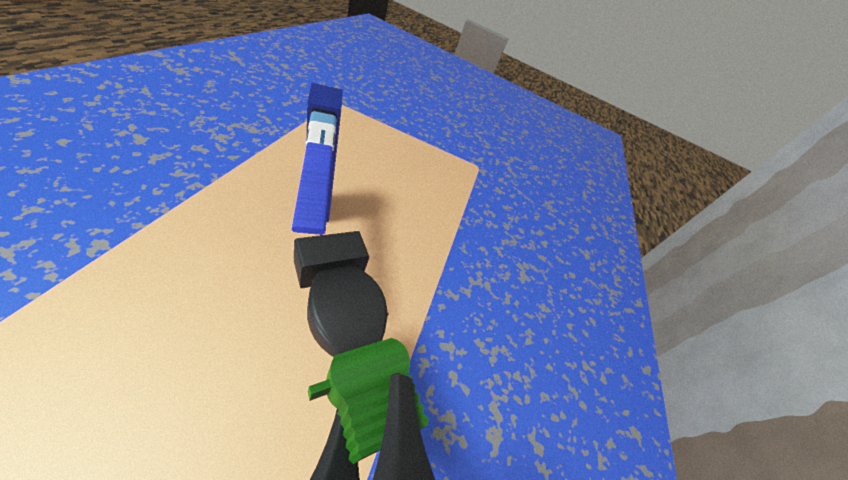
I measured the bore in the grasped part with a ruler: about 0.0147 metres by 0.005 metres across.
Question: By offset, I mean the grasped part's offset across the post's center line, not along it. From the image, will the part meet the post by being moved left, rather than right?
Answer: Yes
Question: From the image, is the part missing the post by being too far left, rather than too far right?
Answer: No
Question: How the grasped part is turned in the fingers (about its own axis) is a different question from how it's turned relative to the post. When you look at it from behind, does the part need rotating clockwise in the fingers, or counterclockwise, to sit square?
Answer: clockwise
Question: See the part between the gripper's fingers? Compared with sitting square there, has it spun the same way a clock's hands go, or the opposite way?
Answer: It has spun the opposite way to a clock's hands, by 28.0°.
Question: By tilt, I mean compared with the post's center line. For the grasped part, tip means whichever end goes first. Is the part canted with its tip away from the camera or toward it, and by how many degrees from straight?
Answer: Tip toward the camera, 2.4°
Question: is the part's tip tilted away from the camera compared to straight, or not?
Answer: no
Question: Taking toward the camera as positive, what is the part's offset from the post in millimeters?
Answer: 4 mm
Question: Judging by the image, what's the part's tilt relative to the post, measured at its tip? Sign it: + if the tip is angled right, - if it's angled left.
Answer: -17.4°
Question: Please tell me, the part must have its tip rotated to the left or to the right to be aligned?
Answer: To the right.
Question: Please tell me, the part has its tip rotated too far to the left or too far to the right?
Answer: Too far to the left.
